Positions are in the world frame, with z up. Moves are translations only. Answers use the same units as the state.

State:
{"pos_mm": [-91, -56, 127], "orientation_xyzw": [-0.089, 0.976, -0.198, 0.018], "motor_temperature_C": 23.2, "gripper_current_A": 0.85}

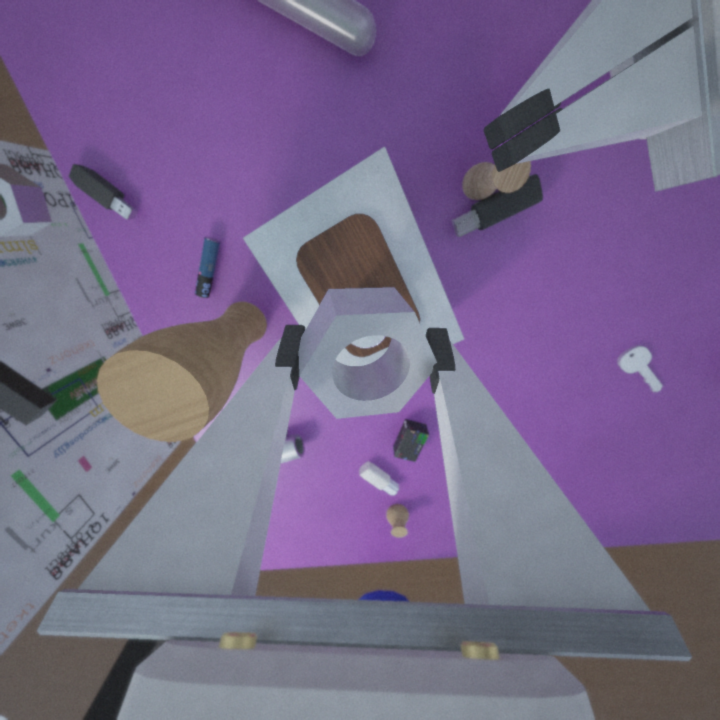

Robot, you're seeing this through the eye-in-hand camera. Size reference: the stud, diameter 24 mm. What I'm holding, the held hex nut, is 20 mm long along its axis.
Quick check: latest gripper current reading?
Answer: 0.85 A
